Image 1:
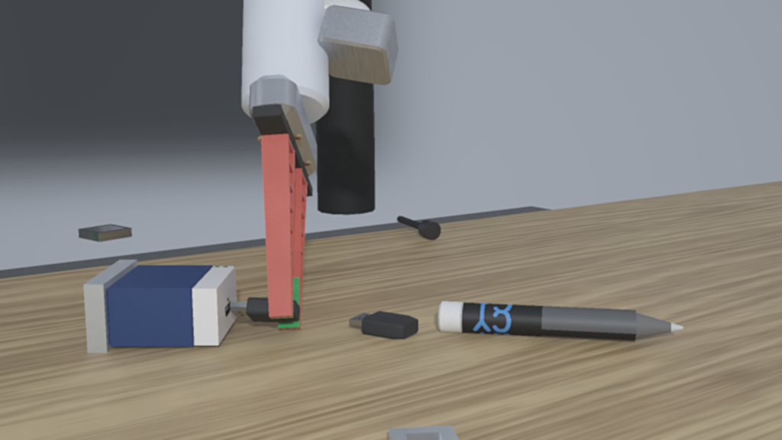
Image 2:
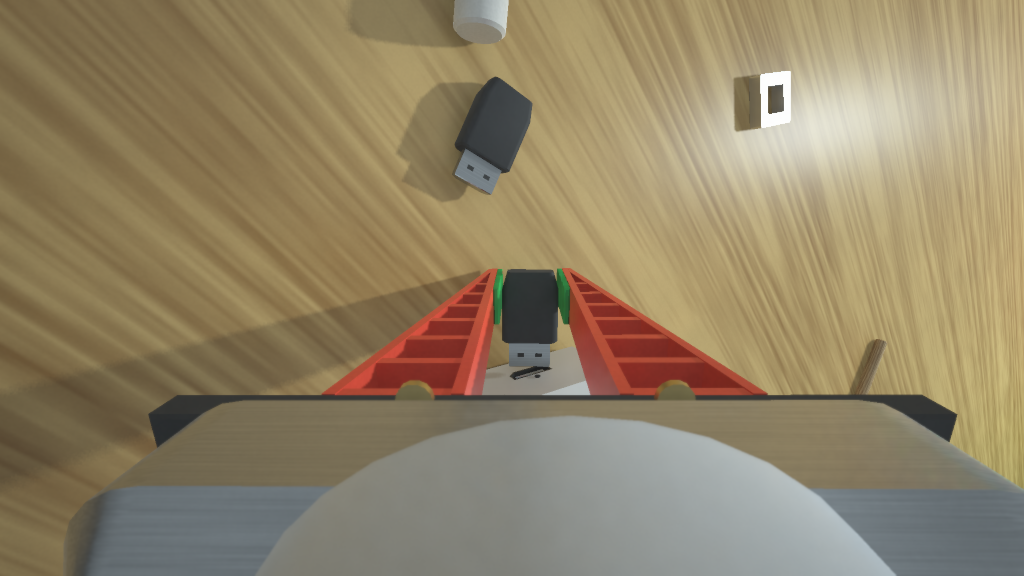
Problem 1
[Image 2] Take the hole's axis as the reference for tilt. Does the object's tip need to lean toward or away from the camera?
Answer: It needs to lean away from the camera.
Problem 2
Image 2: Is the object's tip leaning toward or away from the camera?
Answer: It's leaning toward the camera.
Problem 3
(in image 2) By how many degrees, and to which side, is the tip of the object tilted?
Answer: 4° to the left
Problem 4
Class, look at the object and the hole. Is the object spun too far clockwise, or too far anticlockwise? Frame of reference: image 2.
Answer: clockwise
